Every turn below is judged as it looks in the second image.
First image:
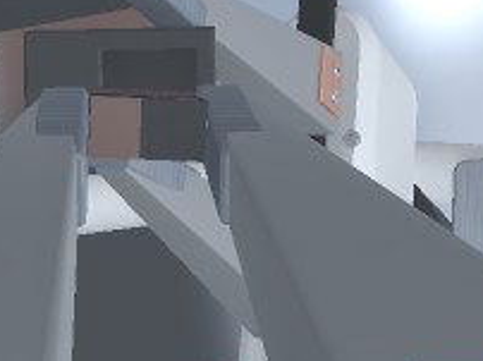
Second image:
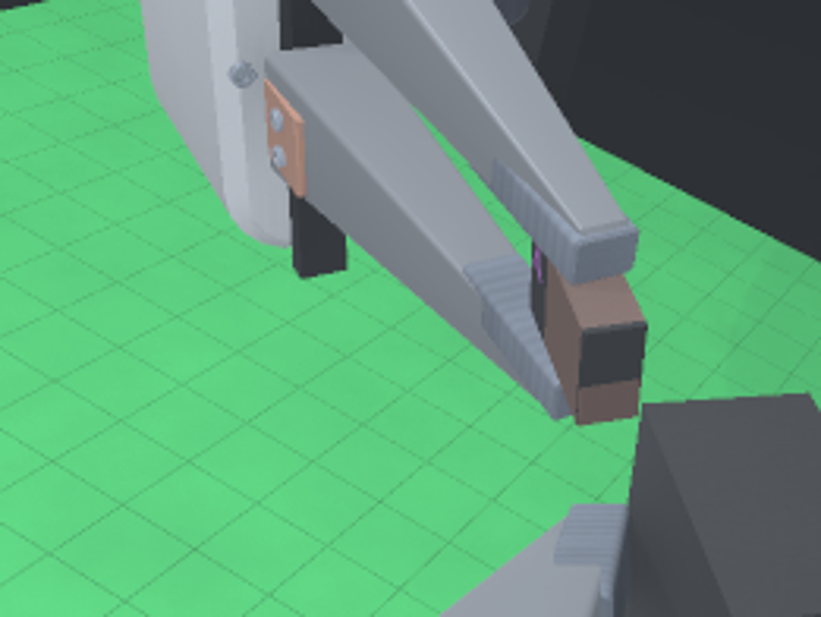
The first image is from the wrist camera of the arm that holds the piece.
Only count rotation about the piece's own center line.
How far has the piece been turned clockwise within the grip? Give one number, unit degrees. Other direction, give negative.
-4
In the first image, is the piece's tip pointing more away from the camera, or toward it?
Away
